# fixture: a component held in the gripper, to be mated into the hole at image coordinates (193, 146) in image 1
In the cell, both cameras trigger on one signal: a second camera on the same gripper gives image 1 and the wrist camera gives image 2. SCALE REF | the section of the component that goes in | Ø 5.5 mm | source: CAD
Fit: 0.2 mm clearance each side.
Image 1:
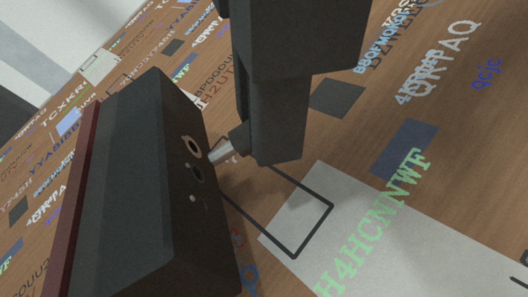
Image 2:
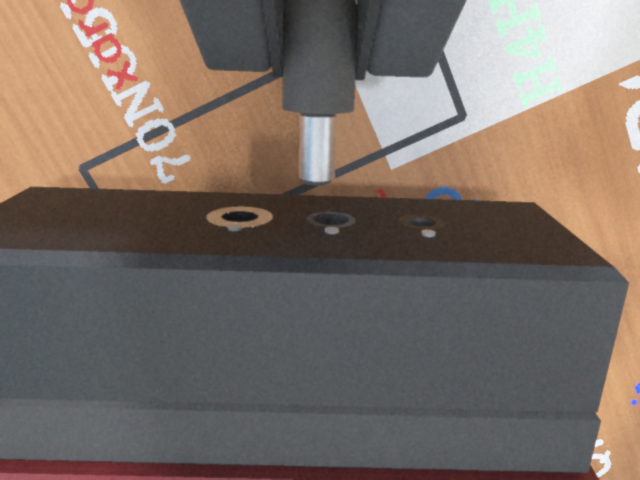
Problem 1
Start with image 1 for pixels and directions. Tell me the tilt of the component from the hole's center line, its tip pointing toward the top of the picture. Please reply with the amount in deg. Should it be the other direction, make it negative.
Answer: +0.5

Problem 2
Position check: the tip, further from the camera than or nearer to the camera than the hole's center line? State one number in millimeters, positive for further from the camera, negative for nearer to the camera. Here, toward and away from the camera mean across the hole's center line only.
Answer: -8.8

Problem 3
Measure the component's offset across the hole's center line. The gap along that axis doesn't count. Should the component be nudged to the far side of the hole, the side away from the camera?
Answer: Yes
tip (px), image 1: (210, 160)
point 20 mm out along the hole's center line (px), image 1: (235, 118)
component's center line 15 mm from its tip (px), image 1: (245, 138)
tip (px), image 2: (316, 182)
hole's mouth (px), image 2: (239, 216)
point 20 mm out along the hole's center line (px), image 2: (237, 84)
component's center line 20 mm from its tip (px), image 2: (320, 44)
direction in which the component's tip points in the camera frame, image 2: [-0.03, 0.94, 0.33]
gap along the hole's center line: 5.8 mm
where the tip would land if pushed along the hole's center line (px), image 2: (315, 218)
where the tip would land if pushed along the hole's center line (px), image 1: (197, 169)

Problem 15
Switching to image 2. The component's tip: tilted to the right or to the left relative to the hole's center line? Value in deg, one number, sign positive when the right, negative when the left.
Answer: +0.3
